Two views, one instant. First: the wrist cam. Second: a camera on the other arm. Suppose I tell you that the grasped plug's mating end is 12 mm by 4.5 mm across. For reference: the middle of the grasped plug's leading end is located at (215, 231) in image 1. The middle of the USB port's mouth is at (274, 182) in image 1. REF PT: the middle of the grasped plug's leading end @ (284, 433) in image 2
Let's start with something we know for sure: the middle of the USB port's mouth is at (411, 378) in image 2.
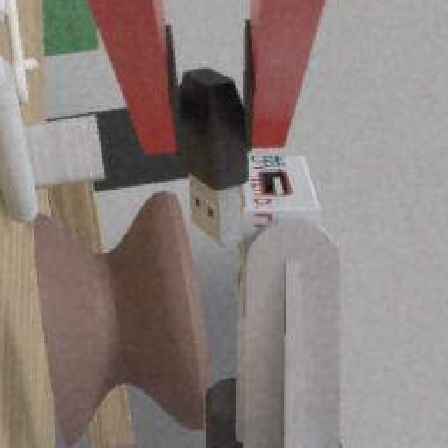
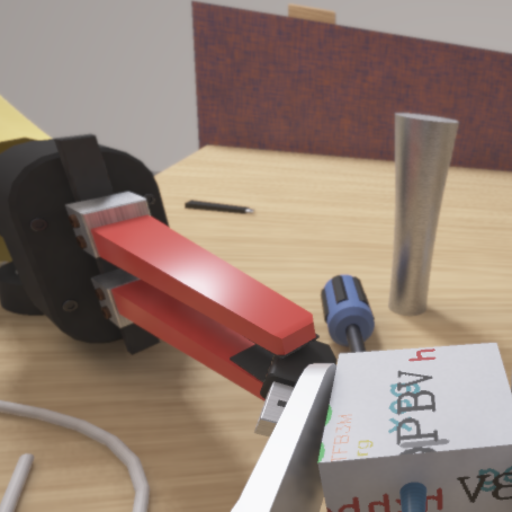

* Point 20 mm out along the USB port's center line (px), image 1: (275, 96)
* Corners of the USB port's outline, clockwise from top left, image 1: (260, 172), (284, 172), (289, 194), (264, 194)
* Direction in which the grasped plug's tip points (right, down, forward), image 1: [0.09, 0.94, 0.34]
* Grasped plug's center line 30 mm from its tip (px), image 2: (308, 349)
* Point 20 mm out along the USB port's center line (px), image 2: (409, 322)
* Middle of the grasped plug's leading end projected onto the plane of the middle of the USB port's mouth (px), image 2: (283, 438)
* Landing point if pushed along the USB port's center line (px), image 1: (215, 237)

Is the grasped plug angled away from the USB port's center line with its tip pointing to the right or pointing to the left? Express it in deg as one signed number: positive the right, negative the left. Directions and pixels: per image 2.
1

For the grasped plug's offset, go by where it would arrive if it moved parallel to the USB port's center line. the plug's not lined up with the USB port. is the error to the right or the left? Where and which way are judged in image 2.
to the left

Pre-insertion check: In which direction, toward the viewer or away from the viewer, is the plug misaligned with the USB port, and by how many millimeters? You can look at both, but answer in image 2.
Away from the viewer, 19 mm

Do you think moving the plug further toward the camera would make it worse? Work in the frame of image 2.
No

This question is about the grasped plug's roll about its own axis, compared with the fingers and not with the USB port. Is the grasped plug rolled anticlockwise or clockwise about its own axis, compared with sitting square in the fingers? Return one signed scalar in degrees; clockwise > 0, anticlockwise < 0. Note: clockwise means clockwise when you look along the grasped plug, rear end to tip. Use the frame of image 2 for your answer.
-28

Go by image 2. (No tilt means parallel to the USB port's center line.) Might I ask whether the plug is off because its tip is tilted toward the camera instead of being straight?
Yes

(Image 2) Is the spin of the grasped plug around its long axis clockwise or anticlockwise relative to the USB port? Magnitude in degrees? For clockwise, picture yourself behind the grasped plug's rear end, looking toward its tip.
Anticlockwise, 28°

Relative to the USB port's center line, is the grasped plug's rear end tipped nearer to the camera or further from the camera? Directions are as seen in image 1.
Nearer

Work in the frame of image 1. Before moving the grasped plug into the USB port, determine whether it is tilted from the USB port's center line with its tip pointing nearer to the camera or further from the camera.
Further
